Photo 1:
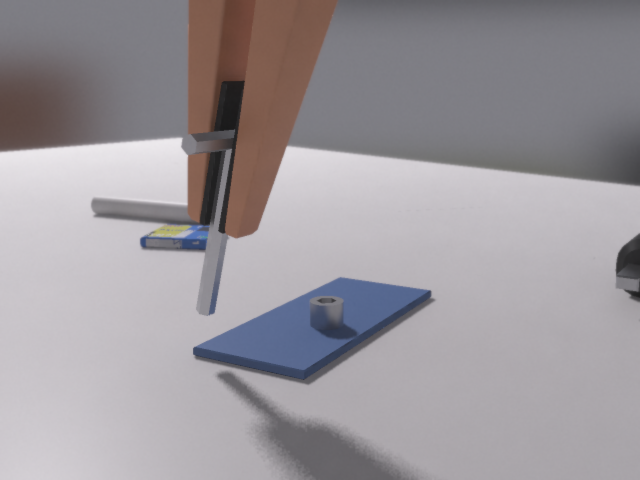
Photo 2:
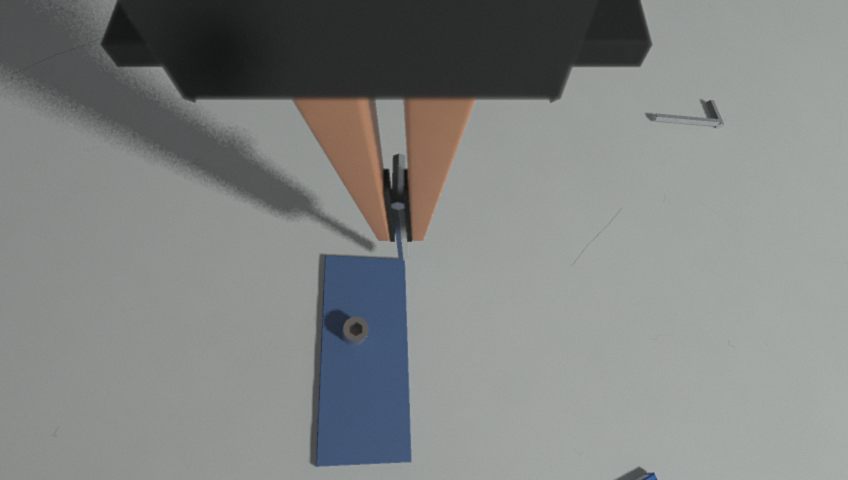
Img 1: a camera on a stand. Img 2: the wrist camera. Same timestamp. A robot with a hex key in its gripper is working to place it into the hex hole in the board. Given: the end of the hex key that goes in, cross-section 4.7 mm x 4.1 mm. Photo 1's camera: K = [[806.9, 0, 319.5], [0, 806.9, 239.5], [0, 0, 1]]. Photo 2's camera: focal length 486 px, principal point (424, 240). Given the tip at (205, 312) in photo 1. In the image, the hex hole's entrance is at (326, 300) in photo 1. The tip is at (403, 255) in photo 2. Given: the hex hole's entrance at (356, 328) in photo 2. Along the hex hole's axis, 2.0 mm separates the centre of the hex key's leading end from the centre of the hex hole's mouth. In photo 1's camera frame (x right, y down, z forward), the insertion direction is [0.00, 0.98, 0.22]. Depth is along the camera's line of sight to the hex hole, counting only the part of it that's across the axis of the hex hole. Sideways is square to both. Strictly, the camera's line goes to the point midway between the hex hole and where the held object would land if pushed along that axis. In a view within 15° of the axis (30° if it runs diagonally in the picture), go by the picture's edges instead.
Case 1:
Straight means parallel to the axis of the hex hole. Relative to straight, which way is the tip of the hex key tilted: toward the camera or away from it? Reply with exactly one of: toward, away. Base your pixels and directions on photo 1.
away
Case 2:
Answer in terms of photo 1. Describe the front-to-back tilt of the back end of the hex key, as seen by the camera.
Leaning toward the camera
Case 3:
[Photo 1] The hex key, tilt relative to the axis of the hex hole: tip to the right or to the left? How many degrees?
left, 11°
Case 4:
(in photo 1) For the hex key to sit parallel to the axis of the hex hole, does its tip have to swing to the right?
yes
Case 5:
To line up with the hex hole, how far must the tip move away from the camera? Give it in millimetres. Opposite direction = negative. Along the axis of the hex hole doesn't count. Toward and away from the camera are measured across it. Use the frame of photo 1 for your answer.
14.0
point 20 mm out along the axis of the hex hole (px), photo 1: (326, 226)
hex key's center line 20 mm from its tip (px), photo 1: (217, 236)
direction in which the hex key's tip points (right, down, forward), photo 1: [-0.20, 0.93, 0.32]
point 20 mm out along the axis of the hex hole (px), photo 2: (362, 312)
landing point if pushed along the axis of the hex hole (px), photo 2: (402, 257)
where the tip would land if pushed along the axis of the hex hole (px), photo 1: (205, 320)
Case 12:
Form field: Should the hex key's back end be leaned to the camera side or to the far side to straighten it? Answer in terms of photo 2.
The back end should be leaned 6° to the far side.
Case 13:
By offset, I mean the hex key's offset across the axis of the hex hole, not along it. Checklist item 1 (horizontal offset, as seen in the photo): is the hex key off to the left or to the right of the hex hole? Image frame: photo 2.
Right
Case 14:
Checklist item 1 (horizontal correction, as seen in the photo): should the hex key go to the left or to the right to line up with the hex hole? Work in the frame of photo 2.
Left
